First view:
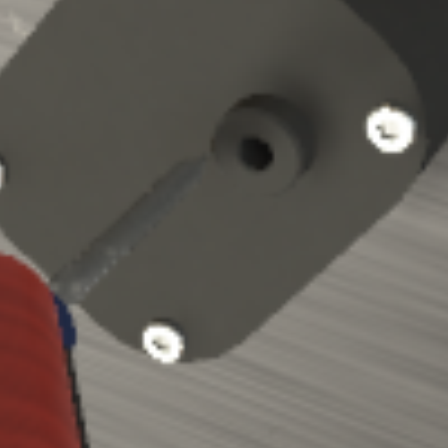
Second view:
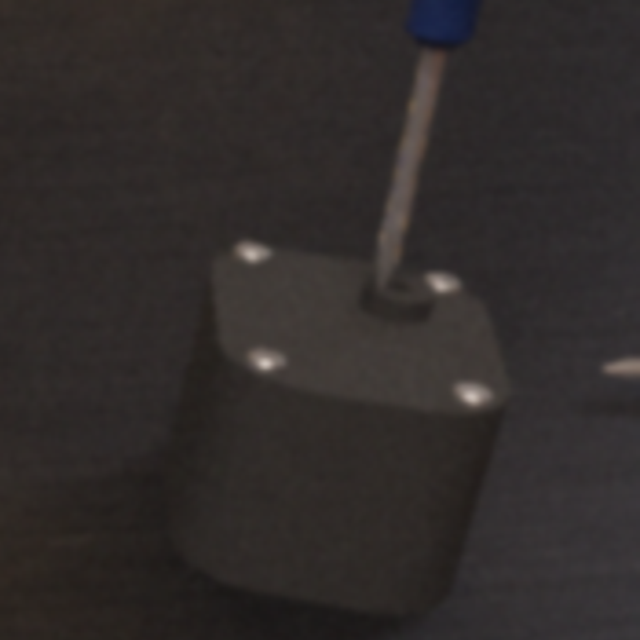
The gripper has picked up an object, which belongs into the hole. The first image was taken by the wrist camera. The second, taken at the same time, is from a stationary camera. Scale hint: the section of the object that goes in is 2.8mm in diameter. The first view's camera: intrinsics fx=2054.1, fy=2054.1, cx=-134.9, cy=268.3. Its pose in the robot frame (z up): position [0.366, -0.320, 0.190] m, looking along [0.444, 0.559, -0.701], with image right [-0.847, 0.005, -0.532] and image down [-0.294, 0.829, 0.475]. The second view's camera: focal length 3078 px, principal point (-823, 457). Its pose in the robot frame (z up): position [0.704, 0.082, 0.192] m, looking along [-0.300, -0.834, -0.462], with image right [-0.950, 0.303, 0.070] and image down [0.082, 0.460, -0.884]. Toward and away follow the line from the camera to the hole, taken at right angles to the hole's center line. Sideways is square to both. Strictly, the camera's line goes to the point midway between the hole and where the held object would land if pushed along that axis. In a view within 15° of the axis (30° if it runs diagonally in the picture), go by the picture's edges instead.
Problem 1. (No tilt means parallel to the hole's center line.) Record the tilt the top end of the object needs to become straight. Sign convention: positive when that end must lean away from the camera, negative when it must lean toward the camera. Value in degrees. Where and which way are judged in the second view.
-3.3°
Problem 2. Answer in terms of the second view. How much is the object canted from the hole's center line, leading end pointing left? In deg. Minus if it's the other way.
-2.2
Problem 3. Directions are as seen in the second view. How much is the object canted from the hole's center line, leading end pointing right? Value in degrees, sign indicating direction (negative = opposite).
+2.2
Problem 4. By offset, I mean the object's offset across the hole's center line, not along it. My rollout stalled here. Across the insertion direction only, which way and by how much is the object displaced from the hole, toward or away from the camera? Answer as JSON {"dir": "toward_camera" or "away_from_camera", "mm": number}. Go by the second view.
{"dir": "toward_camera", "mm": 4.3}
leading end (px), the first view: (205, 156)
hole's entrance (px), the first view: (254, 154)
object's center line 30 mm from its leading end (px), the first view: (60, 293)
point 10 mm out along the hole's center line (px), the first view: (209, 203)
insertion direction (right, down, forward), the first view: [0.53, -0.48, 0.70]
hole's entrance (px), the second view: (400, 286)
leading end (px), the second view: (379, 292)
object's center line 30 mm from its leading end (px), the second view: (429, 74)
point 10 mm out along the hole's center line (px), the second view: (420, 217)
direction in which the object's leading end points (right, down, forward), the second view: [-0.06, 0.91, 0.40]
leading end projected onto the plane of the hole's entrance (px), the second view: (378, 293)
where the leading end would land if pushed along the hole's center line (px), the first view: (206, 155)
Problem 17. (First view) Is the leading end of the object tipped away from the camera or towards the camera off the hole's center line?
away
